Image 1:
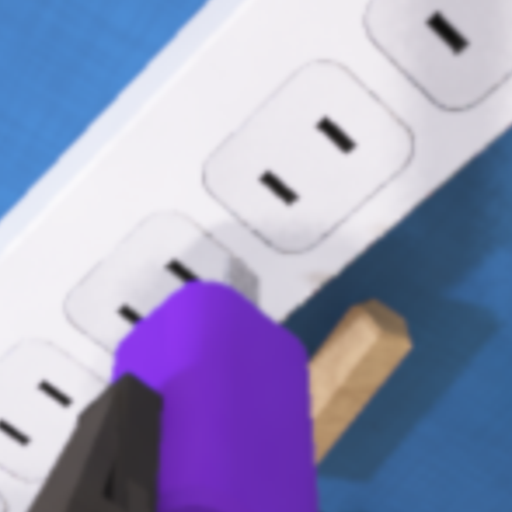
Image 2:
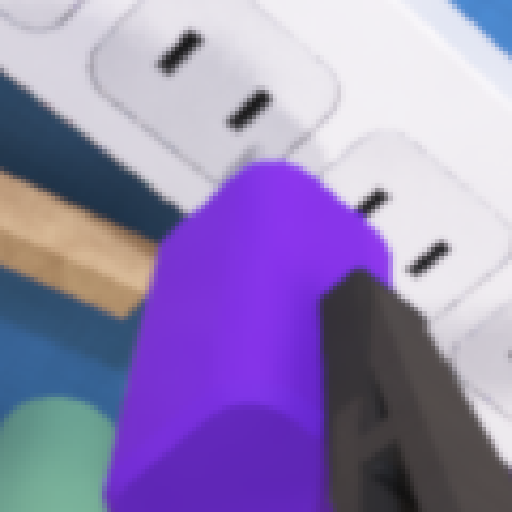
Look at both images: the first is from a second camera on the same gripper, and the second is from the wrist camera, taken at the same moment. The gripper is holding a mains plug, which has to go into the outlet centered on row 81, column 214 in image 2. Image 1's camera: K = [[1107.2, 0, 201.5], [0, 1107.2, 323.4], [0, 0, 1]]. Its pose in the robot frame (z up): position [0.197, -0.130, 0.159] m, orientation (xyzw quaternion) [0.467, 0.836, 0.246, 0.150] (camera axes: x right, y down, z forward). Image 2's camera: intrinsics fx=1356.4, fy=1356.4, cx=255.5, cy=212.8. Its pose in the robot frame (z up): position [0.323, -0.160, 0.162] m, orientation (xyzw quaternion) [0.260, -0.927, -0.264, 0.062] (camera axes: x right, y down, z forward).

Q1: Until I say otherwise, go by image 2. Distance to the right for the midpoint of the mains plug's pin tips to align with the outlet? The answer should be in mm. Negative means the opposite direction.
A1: -9.5
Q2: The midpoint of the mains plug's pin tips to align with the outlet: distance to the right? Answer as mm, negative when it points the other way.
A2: -9.5
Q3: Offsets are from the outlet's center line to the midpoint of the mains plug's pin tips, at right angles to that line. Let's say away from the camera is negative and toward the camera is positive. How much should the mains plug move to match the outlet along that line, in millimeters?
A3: +8.8 mm
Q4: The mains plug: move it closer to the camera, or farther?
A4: Closer
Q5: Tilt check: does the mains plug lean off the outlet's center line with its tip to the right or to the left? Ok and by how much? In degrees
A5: right, 2°
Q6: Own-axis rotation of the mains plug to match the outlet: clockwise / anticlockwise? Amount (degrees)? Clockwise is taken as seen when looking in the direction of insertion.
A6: 0°
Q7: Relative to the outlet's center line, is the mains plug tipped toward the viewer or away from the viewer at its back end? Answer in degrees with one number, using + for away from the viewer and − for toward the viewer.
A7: -1
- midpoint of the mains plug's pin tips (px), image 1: (214, 291)
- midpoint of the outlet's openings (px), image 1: (160, 297)
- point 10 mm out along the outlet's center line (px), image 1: (156, 329)
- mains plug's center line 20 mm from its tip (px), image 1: (210, 368)
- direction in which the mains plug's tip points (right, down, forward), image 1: [0.03, -0.58, 0.81]
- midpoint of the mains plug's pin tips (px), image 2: (280, 188)
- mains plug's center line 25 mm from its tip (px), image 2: (270, 296)
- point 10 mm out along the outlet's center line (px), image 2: (211, 116)
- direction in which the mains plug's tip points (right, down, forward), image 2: [0.06, -0.51, 0.86]
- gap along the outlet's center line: 12.2 mm
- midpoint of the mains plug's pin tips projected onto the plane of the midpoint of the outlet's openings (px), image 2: (280, 143)
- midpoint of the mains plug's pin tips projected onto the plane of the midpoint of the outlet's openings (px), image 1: (215, 253)
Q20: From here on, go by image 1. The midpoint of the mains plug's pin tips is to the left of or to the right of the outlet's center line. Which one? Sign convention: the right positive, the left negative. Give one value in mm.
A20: 8.9
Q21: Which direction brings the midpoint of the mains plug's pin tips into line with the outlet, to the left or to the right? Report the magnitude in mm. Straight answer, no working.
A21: left, 8.9 mm
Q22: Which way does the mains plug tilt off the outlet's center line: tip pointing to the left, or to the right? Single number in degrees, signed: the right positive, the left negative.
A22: 1
